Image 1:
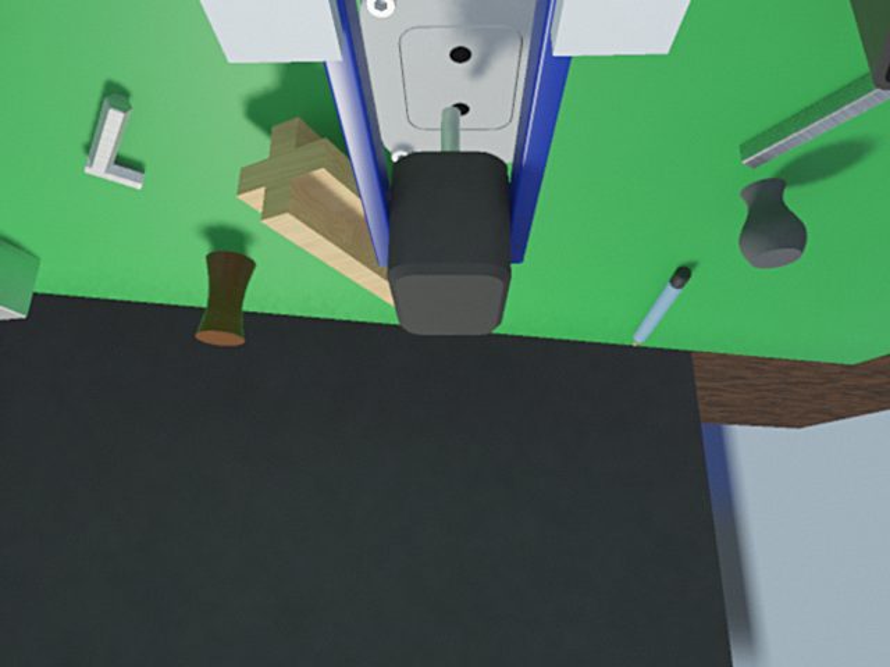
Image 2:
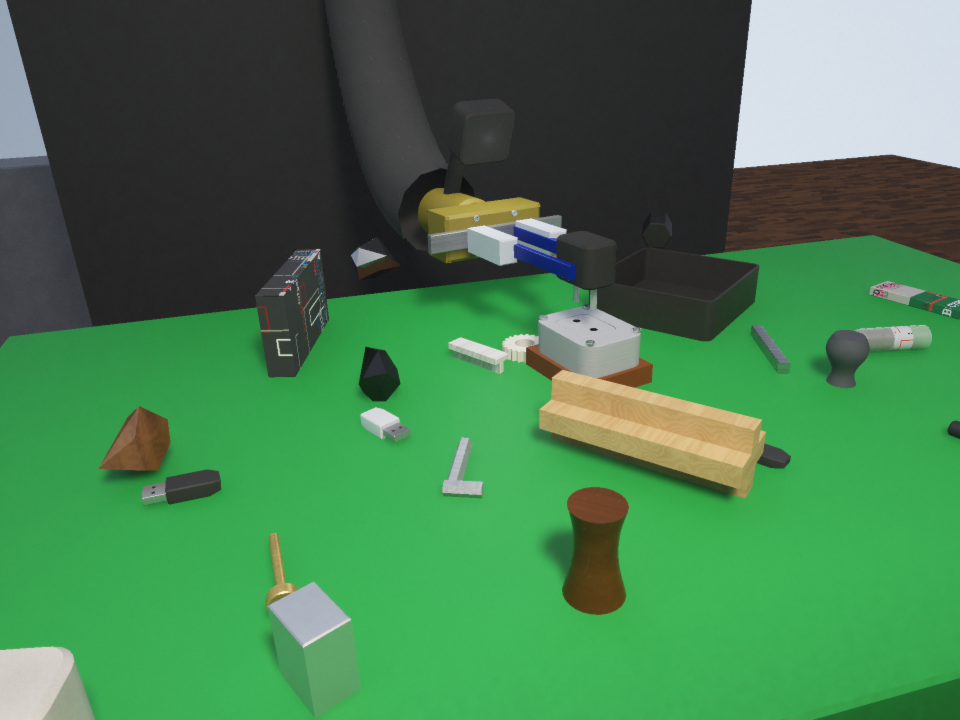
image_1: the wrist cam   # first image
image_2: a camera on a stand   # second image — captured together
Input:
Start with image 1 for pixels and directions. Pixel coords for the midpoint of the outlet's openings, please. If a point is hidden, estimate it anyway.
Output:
[460, 83]

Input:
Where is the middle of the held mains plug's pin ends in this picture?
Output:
[451, 137]

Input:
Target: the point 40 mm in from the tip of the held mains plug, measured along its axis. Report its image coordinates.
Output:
[449, 284]

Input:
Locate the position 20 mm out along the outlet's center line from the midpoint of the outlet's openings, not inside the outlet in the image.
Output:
[460, 150]

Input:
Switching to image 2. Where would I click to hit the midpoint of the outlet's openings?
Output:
[585, 325]

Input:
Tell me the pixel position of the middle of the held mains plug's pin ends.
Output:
[584, 305]

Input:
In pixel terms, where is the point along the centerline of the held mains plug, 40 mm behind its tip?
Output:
[585, 247]

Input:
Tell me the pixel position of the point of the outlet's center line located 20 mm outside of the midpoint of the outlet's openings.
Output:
[585, 297]

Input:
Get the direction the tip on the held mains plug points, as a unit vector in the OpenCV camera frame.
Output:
[0.04, 0.91, 0.41]

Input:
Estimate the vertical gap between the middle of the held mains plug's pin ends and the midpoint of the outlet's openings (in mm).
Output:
15 mm

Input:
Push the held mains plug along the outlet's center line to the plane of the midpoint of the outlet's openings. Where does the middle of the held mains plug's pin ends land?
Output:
[583, 326]

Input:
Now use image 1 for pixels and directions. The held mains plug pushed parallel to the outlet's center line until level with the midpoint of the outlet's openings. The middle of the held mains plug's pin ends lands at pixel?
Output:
[451, 88]

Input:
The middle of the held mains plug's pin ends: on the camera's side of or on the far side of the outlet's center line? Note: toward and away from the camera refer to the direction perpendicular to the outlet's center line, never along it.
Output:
Far side

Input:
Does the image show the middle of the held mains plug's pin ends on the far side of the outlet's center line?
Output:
Yes

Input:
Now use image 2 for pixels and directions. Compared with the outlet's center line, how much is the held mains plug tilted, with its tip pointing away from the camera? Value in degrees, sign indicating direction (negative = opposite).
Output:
0

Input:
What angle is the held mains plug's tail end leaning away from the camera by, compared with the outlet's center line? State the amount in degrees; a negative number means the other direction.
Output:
0
